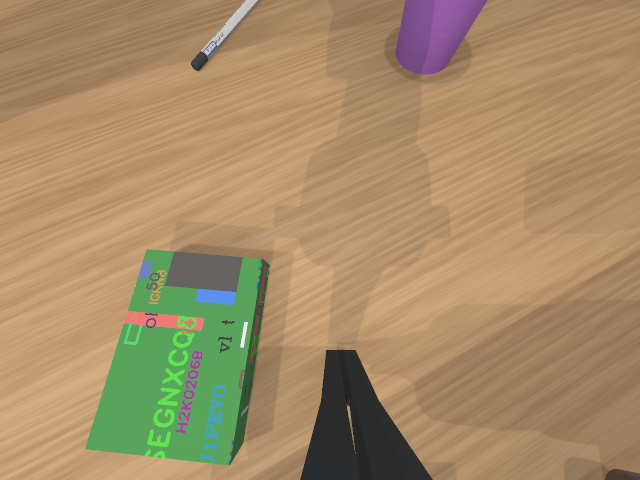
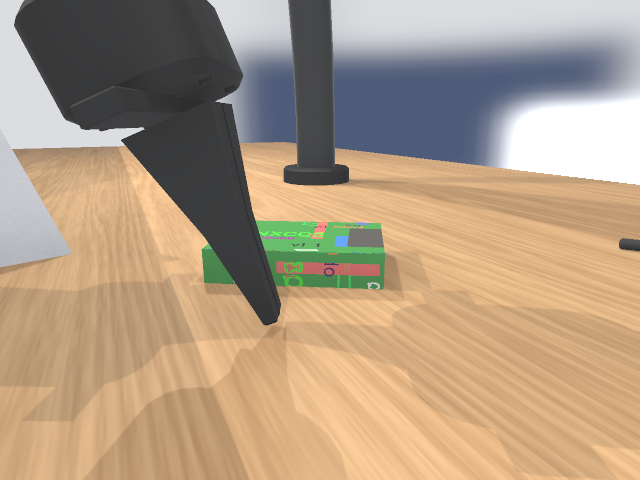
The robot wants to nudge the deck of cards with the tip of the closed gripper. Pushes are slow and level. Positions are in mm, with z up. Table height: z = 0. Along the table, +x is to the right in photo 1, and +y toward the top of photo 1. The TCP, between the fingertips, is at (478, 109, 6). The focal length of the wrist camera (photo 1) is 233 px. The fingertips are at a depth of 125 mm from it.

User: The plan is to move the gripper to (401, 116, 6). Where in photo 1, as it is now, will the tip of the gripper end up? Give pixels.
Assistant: (200, 340)

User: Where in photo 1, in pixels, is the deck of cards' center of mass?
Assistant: (192, 341)

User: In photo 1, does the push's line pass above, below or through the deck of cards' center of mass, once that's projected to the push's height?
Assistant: Through it

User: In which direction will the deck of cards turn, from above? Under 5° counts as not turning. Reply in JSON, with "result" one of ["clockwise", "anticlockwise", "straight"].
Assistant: {"result": "straight"}
